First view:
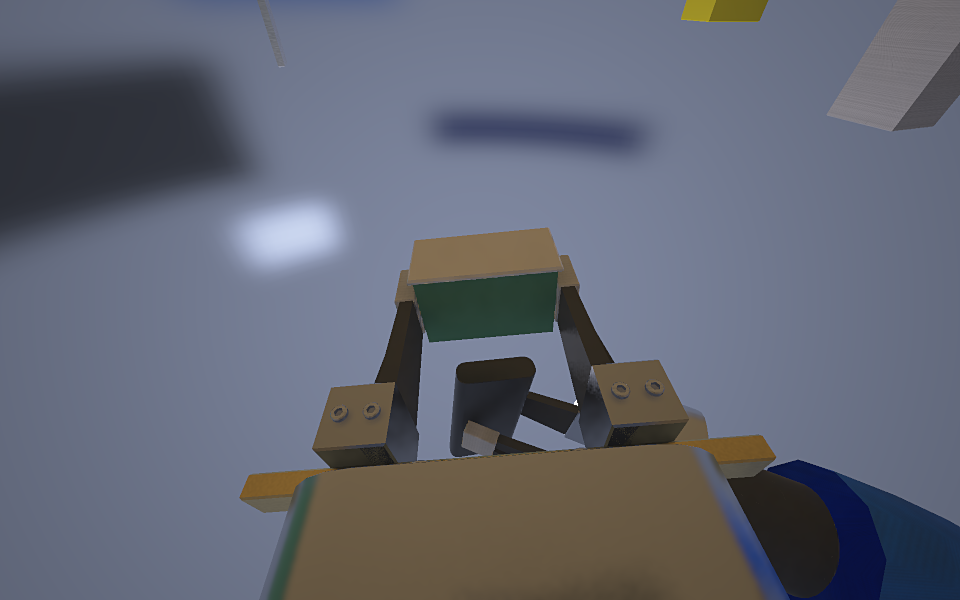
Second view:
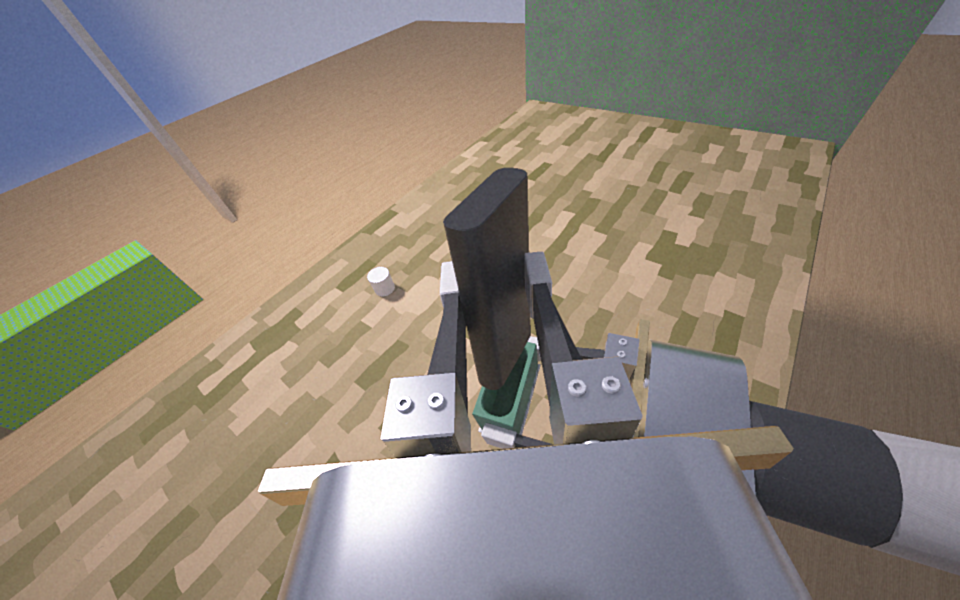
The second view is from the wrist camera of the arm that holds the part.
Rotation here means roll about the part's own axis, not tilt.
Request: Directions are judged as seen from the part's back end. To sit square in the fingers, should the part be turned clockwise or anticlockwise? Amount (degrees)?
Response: anticlockwise, 32 degrees
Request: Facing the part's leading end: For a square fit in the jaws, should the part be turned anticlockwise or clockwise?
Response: clockwise
